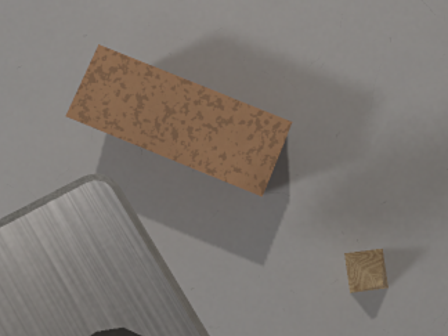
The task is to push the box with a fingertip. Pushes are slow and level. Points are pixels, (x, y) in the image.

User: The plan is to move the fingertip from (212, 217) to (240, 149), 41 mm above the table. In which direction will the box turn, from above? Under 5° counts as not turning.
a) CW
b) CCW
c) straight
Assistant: b
